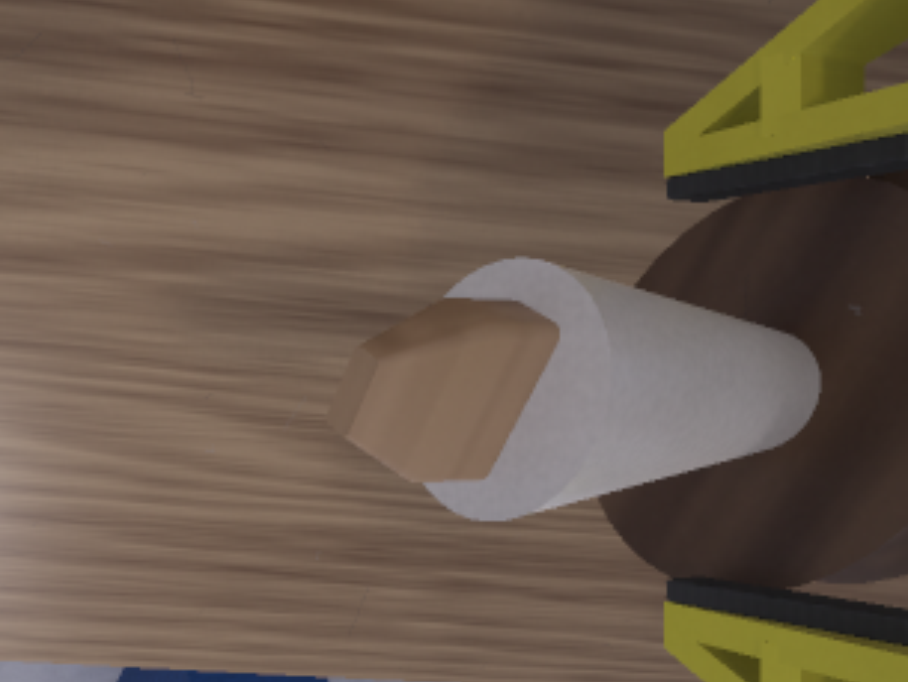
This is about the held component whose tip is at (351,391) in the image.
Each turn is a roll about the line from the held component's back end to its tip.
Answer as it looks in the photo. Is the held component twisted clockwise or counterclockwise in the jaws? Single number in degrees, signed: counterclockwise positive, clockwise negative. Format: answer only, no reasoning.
-31
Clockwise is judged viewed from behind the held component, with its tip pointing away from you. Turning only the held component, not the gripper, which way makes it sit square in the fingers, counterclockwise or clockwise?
Clockwise
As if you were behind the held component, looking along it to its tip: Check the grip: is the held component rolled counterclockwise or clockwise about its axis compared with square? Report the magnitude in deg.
Counterclockwise, 31°
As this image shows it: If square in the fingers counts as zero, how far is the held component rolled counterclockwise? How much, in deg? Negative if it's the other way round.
-31
